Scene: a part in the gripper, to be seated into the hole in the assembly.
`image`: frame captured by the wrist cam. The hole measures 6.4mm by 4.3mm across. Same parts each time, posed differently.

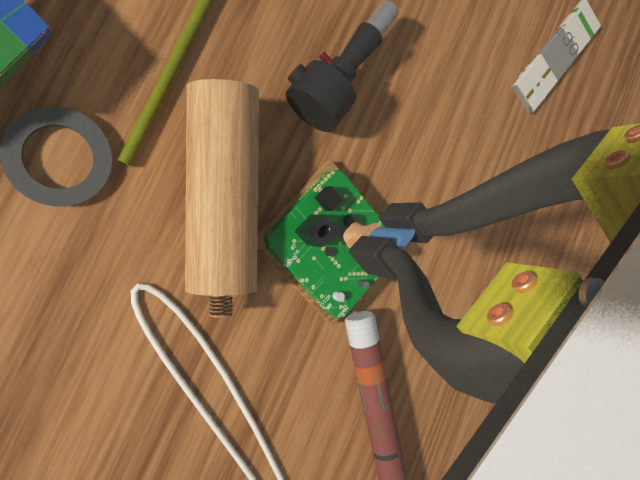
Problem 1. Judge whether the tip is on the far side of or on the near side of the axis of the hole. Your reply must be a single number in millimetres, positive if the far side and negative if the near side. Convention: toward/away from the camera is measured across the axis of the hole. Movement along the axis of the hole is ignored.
0
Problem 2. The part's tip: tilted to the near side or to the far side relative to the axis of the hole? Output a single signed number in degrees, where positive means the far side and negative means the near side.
0.0
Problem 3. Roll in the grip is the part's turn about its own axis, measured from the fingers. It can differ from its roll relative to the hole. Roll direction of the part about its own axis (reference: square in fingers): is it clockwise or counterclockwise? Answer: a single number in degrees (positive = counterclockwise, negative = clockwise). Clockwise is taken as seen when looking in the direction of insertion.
0.0
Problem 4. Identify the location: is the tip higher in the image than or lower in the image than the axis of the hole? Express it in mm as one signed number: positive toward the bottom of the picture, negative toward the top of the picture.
0
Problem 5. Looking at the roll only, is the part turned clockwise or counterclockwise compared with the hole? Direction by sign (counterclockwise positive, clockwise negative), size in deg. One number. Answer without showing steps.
0.0
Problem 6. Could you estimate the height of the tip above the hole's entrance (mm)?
12

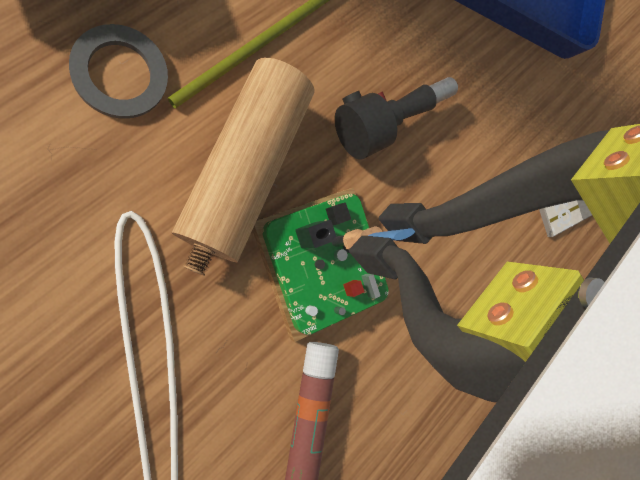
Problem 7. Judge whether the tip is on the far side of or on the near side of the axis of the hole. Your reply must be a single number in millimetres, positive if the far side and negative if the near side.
1
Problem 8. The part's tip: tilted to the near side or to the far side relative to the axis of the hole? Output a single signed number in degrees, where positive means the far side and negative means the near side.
0.0
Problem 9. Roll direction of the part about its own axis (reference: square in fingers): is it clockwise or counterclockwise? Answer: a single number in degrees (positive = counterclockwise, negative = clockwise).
-26.4
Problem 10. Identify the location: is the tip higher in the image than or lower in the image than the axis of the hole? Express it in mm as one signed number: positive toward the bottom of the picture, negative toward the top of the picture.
4
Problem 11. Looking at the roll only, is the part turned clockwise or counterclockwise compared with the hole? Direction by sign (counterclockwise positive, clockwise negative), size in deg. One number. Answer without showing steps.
-0.9
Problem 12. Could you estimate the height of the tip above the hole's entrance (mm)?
13

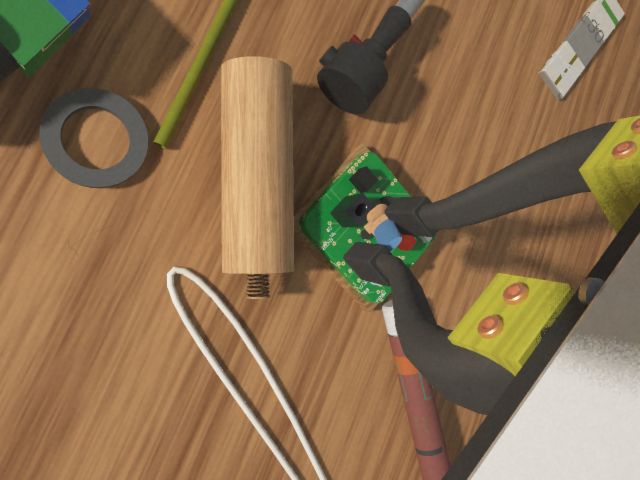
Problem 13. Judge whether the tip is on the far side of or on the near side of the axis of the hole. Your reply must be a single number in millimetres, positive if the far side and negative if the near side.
3
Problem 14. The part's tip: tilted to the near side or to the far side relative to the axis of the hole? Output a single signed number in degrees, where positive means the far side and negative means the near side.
25.9
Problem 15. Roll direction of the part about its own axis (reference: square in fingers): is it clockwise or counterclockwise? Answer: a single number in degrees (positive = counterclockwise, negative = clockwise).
-0.3
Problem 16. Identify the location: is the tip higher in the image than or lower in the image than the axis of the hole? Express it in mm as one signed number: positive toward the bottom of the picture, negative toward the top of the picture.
-1
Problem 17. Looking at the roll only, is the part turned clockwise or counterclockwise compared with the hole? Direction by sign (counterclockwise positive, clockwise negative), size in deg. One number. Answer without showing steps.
0.0
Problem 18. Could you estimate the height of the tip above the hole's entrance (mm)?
6

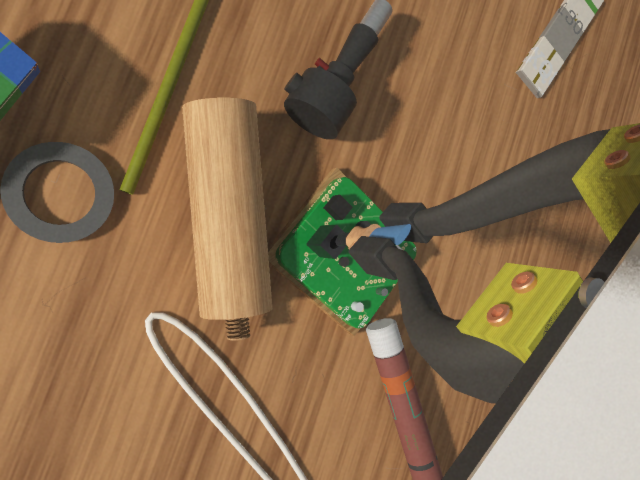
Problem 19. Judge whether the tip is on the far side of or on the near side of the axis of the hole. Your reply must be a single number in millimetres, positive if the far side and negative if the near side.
0
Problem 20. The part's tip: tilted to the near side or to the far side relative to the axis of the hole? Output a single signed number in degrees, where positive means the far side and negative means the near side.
2.1
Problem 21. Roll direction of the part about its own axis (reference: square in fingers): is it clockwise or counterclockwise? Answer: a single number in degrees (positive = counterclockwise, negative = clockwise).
5.5
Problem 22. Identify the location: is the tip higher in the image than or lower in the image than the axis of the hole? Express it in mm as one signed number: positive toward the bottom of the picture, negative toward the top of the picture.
-1
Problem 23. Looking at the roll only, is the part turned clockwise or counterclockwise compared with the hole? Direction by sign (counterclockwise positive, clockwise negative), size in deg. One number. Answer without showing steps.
0.7
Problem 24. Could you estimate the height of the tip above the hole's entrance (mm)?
4

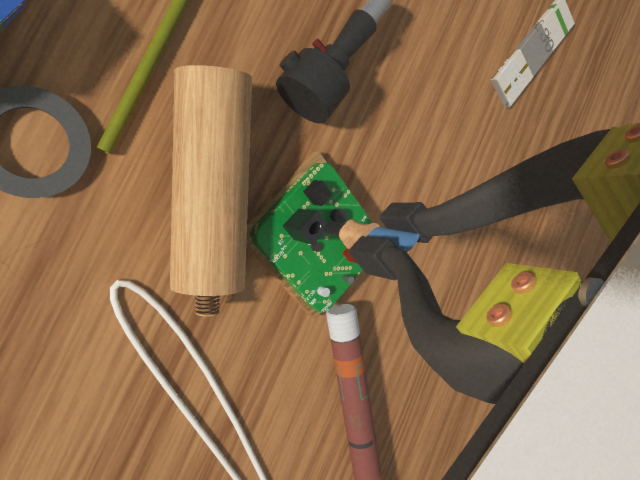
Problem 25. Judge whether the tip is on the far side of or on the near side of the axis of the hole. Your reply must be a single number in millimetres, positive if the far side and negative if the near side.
0
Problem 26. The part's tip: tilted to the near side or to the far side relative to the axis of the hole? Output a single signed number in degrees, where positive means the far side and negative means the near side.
0.0
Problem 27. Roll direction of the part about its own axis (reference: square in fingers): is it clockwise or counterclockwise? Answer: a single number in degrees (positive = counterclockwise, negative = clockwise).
-0.1
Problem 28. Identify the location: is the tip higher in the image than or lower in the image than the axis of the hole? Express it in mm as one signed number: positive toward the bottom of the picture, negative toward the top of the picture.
-1
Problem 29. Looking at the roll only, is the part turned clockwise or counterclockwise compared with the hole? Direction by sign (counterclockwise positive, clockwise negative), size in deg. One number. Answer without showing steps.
0.0
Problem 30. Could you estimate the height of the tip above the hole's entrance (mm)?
9

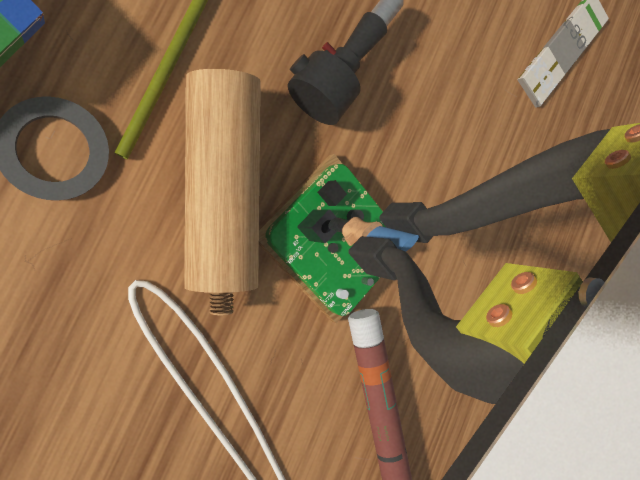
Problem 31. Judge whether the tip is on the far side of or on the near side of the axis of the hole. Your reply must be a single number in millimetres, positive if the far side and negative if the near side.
0
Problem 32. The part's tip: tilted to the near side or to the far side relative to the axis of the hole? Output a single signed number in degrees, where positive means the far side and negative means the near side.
-3.3
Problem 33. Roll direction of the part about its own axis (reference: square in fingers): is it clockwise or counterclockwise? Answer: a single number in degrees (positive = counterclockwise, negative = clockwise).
-4.8
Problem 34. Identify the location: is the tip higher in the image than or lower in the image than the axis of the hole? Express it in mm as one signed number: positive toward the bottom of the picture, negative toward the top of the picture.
-1
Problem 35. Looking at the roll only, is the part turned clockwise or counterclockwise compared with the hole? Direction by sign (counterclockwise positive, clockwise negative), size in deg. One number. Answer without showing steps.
-5.0
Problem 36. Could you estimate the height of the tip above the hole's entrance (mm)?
6

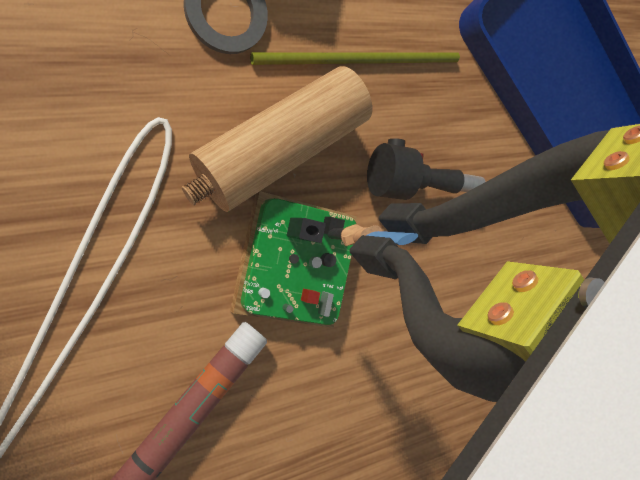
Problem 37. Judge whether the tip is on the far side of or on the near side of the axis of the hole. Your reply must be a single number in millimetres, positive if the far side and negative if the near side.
-1
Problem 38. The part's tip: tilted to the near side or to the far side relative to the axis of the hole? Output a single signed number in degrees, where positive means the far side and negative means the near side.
-2.0
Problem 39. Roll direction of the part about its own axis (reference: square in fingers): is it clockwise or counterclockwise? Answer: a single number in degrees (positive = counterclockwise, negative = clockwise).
-26.3
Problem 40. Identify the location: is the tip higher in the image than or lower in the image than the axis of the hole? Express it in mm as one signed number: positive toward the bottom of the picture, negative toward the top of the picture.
0
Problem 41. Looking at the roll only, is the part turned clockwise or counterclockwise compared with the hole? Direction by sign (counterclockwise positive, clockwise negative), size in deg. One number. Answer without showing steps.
30.2
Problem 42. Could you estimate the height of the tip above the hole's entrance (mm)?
24

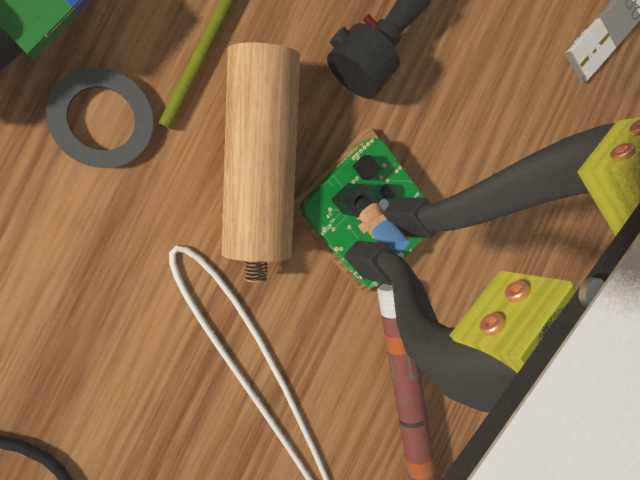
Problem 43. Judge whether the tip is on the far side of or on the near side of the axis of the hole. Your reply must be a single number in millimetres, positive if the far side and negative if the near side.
-3
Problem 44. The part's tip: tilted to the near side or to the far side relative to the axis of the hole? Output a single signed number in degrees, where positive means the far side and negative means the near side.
9.5
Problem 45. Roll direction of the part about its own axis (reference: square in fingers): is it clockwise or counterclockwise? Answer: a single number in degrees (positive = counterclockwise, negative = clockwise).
0.7
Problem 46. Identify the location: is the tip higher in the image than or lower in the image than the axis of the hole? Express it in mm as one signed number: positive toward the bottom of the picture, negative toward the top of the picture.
1
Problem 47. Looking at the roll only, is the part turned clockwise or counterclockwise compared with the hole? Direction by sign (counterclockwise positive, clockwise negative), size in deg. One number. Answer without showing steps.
0.0
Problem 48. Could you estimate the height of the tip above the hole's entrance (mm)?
7
